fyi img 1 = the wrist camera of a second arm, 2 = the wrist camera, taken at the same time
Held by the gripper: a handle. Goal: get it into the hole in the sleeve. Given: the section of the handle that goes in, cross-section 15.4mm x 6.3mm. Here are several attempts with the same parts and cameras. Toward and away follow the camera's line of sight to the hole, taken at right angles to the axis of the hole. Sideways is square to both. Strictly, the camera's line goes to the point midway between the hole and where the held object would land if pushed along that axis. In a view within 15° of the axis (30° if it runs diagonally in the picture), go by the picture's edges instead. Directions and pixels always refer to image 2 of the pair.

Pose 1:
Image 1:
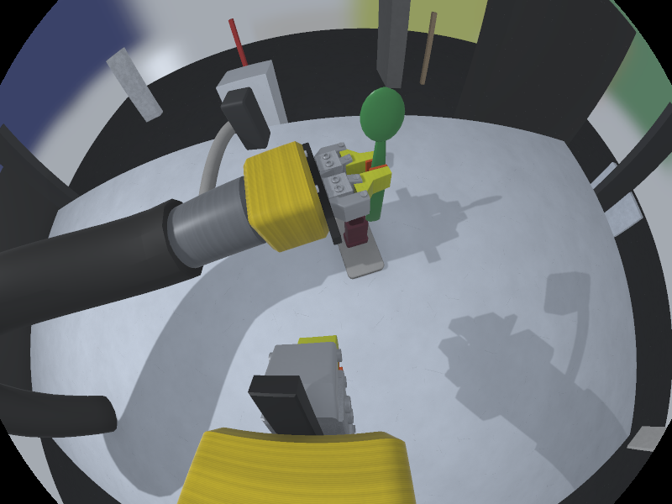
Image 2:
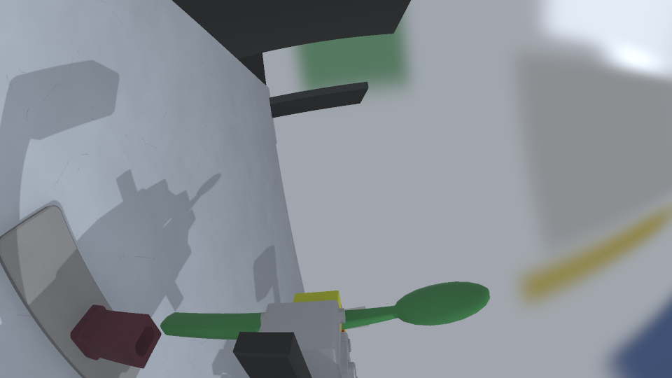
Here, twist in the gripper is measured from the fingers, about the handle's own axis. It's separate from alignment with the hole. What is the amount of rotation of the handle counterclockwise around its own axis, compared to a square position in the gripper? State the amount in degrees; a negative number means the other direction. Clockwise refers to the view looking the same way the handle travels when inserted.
-10
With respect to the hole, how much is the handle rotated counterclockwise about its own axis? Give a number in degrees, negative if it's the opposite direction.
-10
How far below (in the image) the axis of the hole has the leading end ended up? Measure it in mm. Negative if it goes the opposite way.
-9.8
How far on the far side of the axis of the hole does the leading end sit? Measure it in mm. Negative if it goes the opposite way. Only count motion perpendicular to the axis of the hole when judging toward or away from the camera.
+14.0
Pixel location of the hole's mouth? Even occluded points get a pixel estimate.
(145, 341)
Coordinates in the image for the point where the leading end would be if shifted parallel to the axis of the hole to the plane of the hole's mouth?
(163, 322)
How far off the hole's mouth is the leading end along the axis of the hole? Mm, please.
1.3 mm

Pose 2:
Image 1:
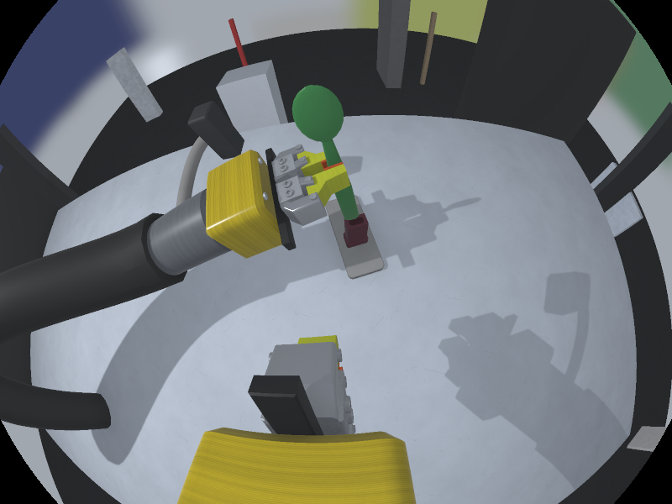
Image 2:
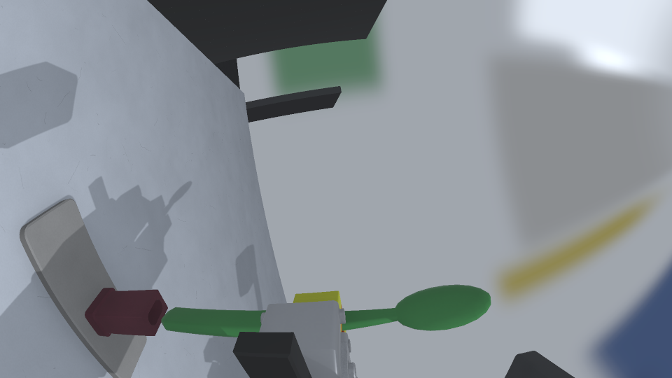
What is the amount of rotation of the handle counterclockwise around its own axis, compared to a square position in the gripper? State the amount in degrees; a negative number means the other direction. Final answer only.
-7
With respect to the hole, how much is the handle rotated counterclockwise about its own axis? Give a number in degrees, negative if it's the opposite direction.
-7
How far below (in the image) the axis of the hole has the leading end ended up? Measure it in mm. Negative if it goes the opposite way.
+3.0
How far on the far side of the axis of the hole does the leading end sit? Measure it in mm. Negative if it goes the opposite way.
-3.7
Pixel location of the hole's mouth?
(155, 312)
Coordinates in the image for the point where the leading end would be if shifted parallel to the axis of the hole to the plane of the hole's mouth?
(152, 318)
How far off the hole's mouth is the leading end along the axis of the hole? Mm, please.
9.2 mm

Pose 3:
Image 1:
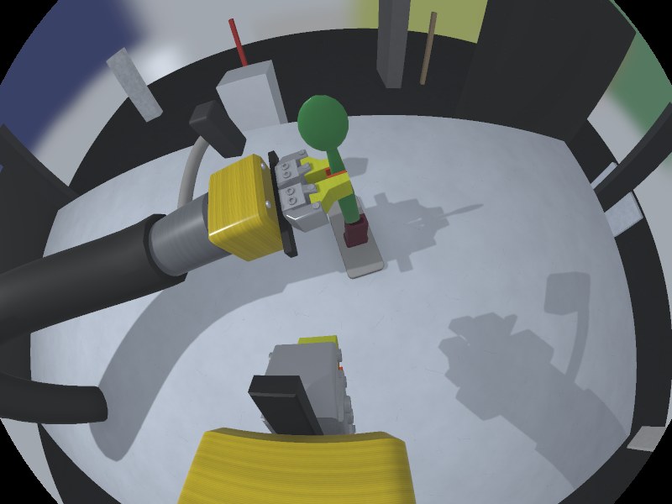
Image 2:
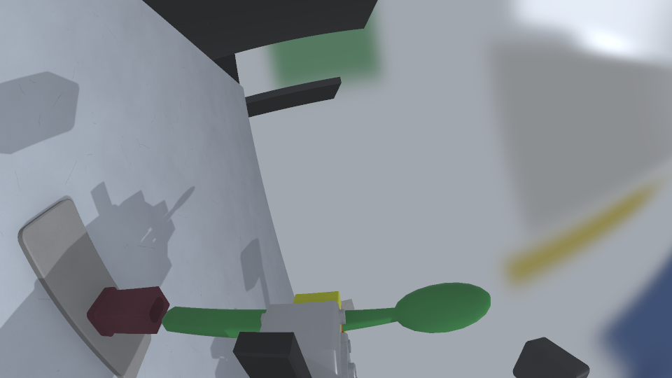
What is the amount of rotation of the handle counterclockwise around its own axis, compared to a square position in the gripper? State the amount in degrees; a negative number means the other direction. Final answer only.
0
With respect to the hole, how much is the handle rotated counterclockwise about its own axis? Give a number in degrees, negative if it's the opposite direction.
-2
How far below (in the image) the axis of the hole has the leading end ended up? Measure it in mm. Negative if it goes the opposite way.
+4.5
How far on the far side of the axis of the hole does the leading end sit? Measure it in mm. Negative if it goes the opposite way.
-1.8
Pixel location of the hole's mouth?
(157, 309)
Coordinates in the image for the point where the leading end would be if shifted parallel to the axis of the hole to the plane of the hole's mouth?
(156, 318)
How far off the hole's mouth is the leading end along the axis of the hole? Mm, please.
6.7 mm

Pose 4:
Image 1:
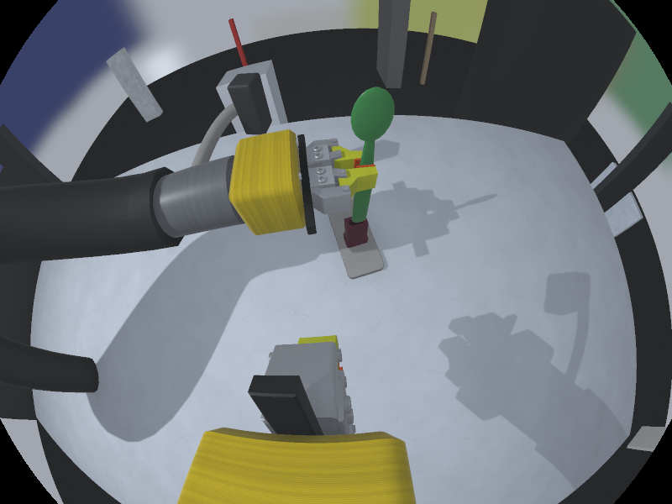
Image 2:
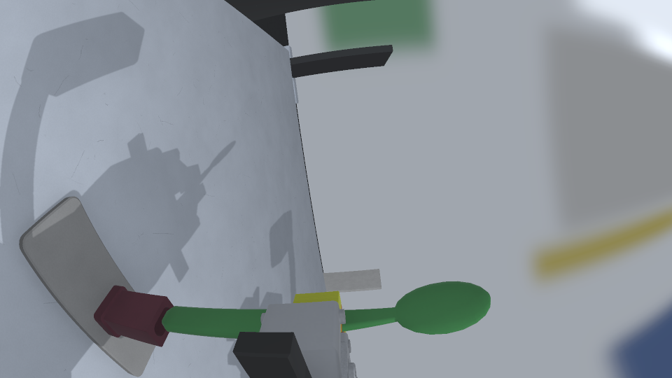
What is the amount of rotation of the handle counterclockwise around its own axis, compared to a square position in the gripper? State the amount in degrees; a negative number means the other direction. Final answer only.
+4
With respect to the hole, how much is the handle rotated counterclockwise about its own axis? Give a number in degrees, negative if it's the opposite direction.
-4
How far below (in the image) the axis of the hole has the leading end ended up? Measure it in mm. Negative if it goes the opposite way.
-2.1
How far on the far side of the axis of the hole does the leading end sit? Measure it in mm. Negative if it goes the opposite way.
+1.5
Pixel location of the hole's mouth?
(163, 321)
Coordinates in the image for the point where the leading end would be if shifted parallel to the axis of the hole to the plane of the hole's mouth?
(165, 317)
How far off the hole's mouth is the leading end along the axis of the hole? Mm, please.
0.4 mm
